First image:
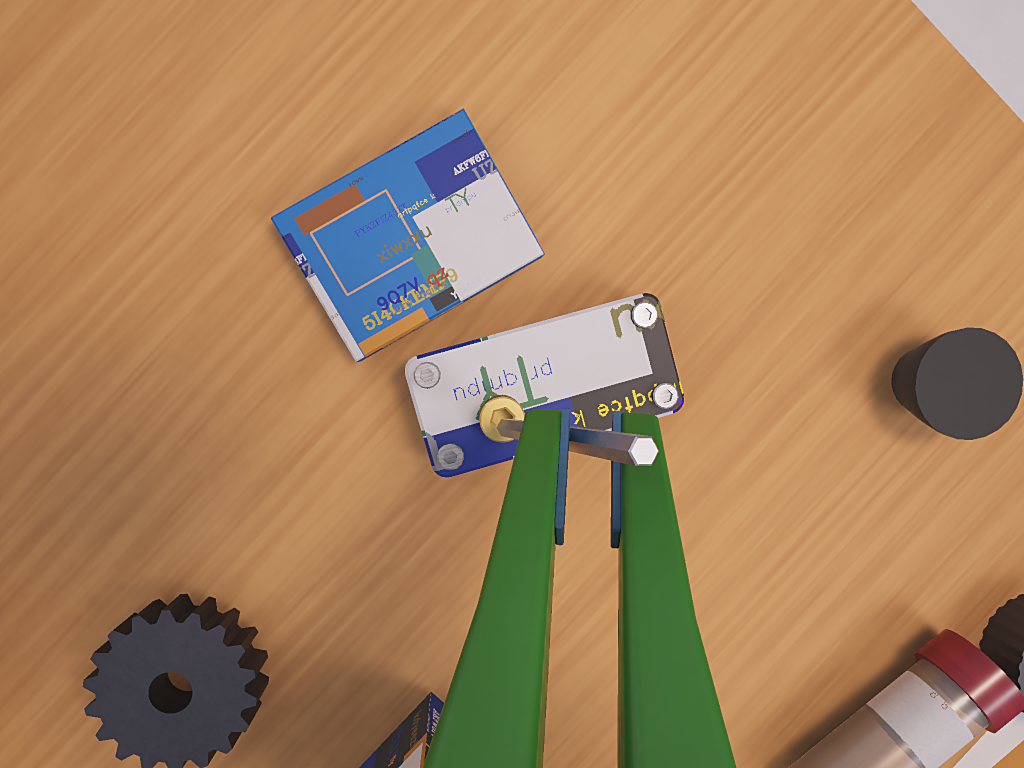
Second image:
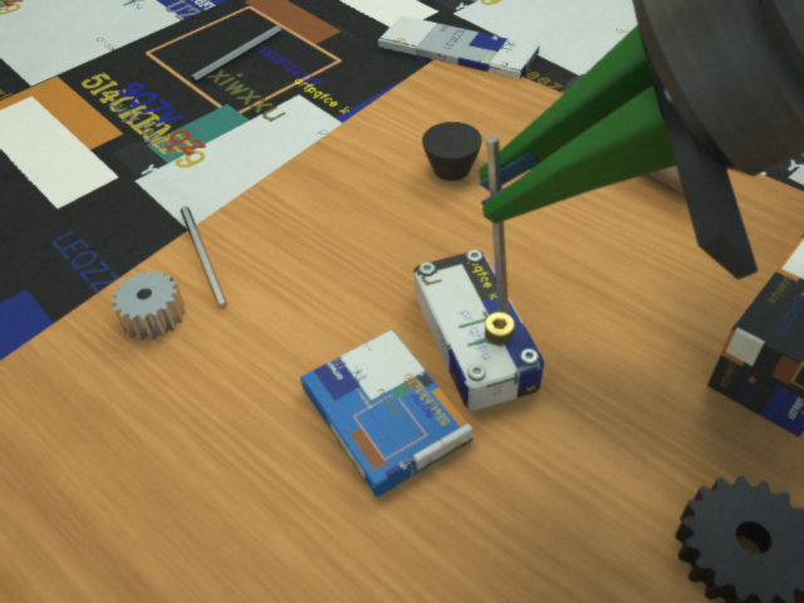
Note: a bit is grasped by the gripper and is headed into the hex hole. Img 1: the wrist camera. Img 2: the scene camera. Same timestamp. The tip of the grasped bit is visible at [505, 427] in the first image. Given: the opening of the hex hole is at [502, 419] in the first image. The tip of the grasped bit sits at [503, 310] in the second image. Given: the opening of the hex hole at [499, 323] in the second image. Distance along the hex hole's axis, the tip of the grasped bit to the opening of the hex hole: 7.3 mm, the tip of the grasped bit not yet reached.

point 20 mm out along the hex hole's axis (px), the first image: [507, 430]
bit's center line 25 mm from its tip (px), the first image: [538, 433]
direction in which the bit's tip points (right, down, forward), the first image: [-0.27, 0.02, 0.96]
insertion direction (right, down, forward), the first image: [-0.07, -0.06, 1.00]
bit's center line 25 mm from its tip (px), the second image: [499, 256]
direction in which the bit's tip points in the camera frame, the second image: [0.13, 0.79, 0.59]
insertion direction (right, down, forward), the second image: [0.04, 0.66, 0.75]
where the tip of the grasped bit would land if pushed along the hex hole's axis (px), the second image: [502, 322]
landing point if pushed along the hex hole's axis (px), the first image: [503, 423]
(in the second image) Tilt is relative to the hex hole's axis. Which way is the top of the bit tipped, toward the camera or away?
away
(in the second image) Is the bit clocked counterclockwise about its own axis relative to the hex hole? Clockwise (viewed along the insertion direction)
no
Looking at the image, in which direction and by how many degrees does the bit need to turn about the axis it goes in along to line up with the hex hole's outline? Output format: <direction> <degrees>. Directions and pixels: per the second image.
counterclockwise 16
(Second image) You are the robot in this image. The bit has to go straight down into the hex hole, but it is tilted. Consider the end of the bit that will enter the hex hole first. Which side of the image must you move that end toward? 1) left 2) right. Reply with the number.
1
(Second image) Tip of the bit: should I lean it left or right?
Left.
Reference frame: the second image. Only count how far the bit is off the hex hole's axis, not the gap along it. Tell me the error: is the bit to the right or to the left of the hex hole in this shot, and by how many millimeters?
To the right, 1 millimeter
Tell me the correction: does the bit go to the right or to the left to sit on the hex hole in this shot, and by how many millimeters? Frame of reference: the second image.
To the left, 1 millimeter
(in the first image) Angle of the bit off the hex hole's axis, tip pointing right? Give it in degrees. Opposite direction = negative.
-12
